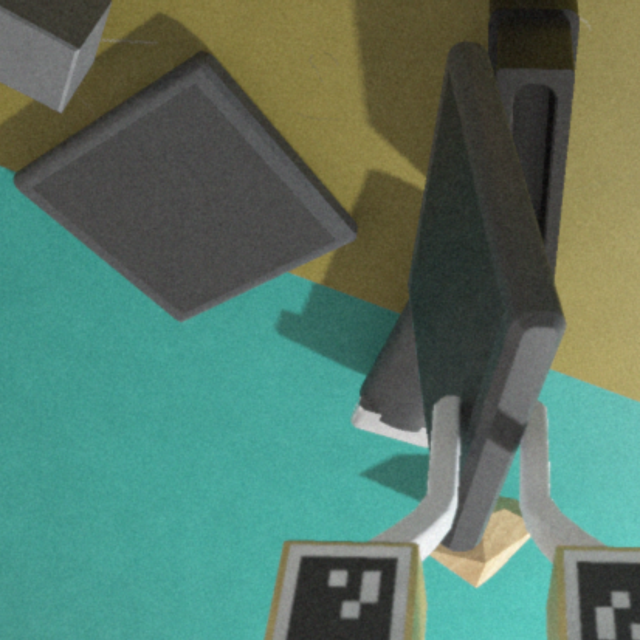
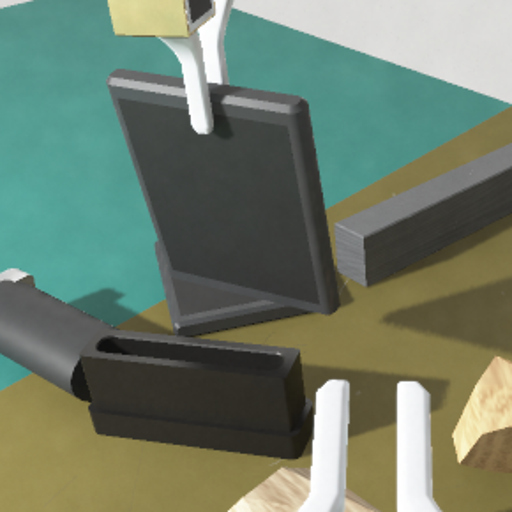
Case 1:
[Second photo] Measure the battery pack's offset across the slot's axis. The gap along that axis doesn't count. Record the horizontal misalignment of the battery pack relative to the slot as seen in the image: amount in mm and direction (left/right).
22.6 mm right
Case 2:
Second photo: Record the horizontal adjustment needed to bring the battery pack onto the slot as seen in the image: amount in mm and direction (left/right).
22.6 mm left
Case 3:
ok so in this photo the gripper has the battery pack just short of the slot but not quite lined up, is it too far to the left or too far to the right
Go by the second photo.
too far to the right
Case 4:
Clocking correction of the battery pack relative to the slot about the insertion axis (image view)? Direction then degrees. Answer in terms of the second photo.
CCW 11 deg
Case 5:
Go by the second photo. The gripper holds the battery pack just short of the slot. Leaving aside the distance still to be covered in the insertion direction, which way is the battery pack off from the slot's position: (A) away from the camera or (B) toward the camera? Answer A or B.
A
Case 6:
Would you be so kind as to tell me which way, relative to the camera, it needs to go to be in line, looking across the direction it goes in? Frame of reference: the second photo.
Toward the camera
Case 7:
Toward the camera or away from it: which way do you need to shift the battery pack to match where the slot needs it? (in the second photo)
Toward
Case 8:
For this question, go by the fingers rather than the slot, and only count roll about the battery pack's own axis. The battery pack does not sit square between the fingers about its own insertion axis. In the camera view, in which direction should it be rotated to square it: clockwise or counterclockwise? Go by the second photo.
Counterclockwise
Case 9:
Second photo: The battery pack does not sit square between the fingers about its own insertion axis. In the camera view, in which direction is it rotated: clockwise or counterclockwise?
Clockwise
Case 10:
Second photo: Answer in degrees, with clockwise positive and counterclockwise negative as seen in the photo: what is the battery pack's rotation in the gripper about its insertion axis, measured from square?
+11°
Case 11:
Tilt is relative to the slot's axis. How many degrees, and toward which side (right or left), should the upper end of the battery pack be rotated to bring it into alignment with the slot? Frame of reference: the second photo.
5° to the right
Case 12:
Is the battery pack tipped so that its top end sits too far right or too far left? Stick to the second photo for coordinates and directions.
left
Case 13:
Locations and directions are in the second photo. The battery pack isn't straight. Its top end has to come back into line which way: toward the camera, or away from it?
away
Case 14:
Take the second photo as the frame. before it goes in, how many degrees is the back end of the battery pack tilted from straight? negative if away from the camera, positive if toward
+8°
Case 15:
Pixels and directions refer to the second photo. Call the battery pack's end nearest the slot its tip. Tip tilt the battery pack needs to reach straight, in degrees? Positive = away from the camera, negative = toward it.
-8°
